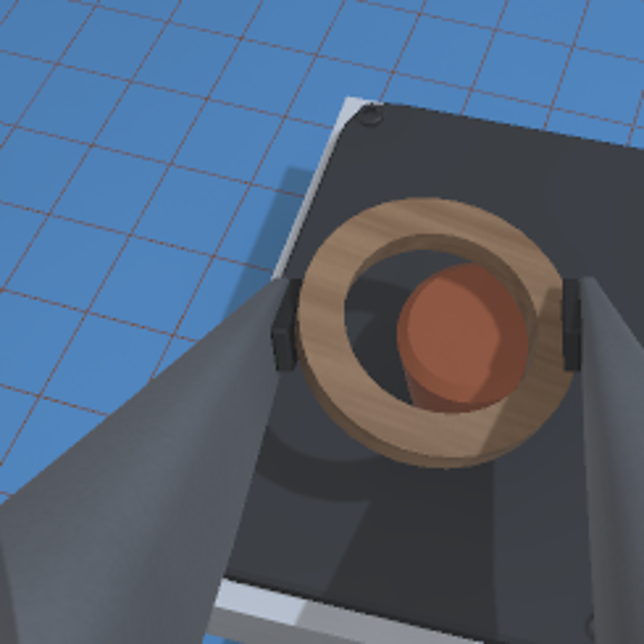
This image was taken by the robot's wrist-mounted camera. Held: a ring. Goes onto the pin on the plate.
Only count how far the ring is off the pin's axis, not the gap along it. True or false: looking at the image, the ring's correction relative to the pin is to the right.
True

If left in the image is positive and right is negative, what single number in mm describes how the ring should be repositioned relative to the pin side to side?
-6.2 mm

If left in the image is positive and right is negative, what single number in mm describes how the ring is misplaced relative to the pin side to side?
+6.2 mm

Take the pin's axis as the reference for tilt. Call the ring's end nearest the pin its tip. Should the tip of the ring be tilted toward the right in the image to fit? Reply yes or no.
yes

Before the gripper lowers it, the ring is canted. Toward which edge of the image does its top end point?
Right

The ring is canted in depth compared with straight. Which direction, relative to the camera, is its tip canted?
Away from the camera

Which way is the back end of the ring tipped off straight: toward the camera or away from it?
The back end is tipped toward the camera.

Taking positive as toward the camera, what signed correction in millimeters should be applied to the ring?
-6.0 mm
